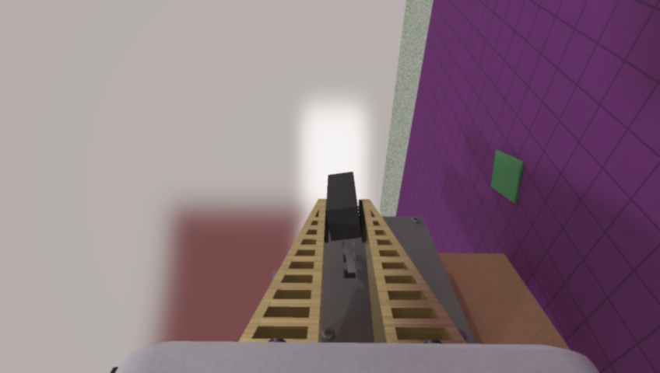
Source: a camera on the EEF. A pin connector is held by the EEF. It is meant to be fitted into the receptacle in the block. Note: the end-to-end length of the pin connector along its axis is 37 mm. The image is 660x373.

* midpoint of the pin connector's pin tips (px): (350, 254)
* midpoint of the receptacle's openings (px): (349, 258)
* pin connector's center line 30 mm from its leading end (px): (342, 201)
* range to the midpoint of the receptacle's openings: 18.6 cm
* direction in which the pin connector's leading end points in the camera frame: [0.15, 0.89, 0.42]
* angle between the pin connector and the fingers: 94°
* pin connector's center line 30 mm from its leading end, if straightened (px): (352, 202)
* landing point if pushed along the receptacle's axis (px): (350, 265)
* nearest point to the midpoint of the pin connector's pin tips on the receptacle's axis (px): (349, 247)

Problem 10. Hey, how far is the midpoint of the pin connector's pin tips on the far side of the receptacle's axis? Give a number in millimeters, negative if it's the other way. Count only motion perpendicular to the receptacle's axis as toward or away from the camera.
-5.8

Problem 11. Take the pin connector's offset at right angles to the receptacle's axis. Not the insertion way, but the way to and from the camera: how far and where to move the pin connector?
5.8 mm farther from the camera

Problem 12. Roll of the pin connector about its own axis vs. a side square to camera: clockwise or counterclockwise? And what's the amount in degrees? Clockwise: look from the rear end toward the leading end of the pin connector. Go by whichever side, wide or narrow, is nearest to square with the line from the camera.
clockwise, 3°

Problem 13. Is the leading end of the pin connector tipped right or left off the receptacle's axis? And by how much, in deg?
right, 9°

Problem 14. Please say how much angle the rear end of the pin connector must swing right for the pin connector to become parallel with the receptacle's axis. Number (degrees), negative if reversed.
9
